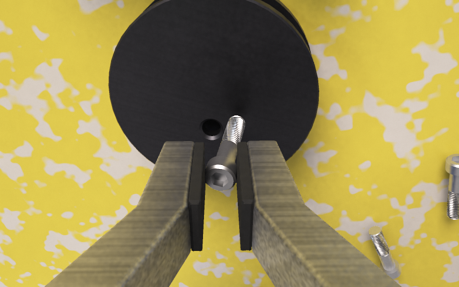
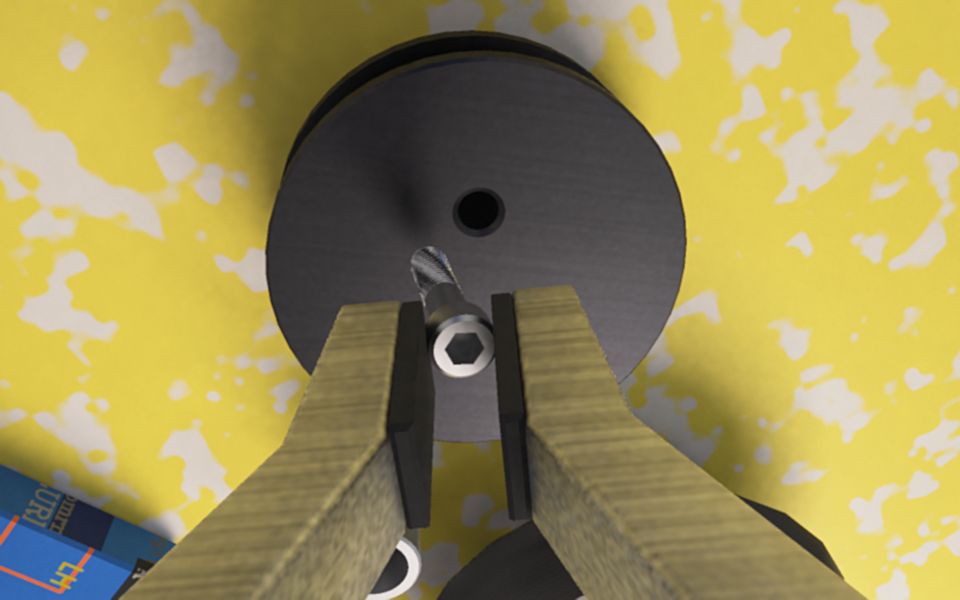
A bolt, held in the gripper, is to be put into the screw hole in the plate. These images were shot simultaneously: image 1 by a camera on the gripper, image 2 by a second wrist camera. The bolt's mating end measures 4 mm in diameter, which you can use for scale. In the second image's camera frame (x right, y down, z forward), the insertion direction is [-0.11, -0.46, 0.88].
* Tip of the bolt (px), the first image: (236, 122)
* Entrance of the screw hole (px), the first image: (211, 129)
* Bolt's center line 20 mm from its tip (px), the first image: (219, 178)
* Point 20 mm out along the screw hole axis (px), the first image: (200, 180)
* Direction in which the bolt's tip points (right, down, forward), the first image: [0.18, -0.56, 0.81]
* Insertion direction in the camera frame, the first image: [0.07, -0.53, 0.84]
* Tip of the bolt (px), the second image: (428, 262)
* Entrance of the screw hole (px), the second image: (478, 212)
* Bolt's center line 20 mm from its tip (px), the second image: (463, 346)
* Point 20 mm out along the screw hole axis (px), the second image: (503, 295)
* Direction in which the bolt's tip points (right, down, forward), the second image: [-0.21, -0.41, 0.89]
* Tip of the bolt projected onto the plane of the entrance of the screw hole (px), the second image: (426, 251)
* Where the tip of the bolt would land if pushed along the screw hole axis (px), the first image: (237, 116)

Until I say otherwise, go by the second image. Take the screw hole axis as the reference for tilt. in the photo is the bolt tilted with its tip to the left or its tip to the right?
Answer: left

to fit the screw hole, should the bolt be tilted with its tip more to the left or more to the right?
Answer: right

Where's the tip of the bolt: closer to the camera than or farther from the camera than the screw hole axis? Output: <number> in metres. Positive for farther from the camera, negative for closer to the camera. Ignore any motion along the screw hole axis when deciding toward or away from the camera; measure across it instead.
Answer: 0.0032

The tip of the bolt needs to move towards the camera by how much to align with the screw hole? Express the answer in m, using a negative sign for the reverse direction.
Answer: 0.0032

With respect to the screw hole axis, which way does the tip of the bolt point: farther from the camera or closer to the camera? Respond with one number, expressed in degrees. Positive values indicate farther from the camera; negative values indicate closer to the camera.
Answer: 2

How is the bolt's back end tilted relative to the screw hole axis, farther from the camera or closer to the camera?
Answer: Closer
